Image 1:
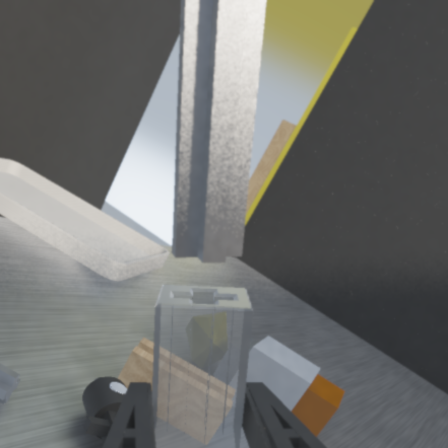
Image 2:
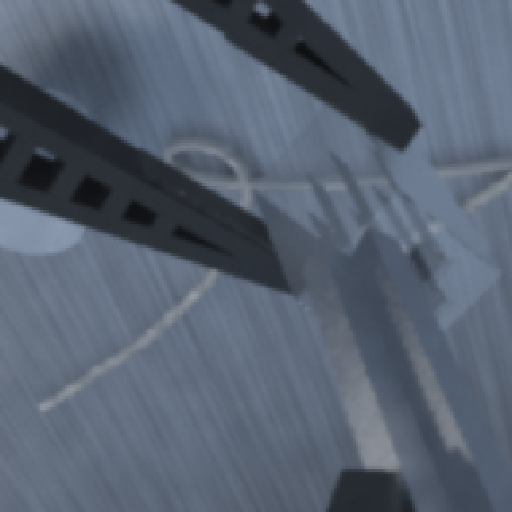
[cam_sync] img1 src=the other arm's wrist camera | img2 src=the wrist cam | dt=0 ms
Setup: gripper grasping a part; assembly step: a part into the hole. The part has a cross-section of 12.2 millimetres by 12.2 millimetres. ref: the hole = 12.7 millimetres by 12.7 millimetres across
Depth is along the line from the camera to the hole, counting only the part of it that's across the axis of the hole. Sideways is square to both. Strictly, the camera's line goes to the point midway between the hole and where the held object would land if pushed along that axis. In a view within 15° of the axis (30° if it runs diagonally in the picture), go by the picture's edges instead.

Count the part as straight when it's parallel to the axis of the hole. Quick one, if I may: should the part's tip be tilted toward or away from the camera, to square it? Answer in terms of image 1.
Toward

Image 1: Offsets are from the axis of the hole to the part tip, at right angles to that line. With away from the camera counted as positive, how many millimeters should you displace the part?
11.2 mm

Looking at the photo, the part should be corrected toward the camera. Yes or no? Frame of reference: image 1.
No

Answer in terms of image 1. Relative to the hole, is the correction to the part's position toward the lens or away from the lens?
Away from the lens
